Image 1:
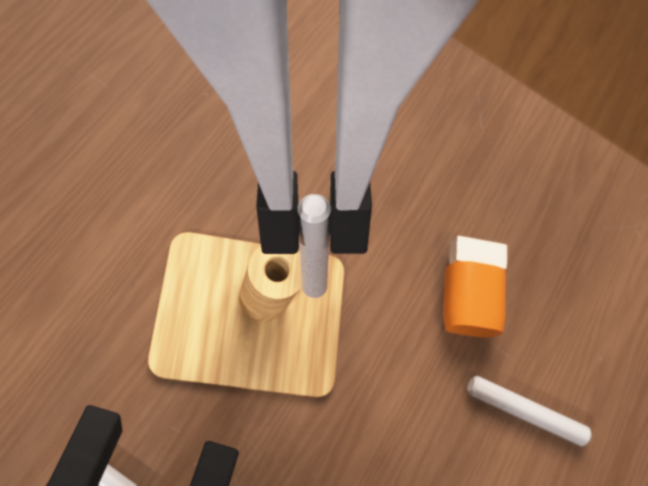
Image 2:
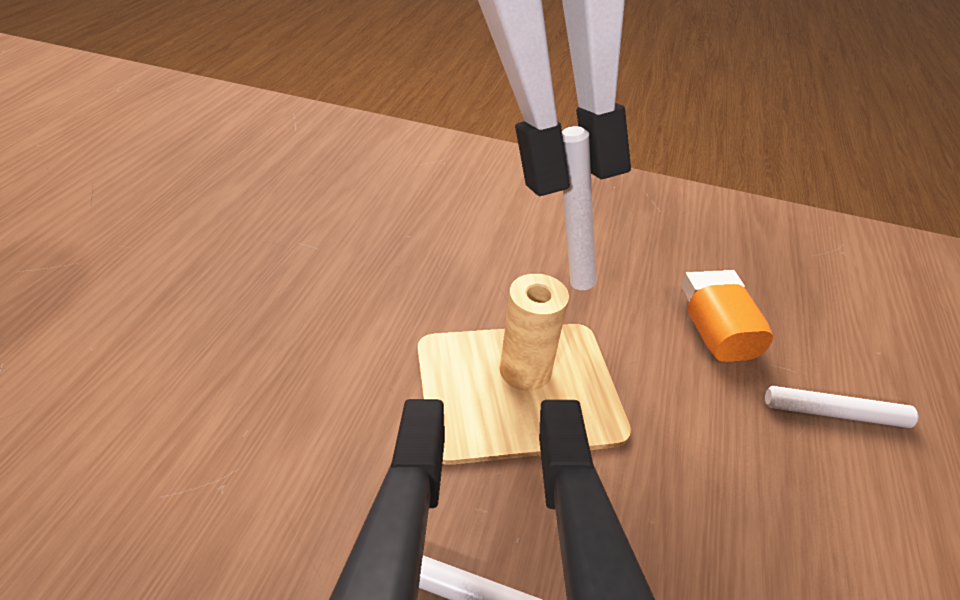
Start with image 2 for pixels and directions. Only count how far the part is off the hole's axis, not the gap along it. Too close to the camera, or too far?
Too close.

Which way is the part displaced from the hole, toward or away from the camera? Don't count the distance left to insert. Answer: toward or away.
toward

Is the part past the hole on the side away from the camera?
No

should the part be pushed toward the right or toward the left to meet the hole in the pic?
toward the left

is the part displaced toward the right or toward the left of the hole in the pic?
toward the right

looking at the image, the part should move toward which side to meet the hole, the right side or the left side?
the left side

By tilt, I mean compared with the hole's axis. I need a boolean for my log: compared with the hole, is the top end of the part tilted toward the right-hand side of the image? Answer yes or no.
no

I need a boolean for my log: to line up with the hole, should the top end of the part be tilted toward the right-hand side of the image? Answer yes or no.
yes

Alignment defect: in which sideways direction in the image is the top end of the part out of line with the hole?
Left
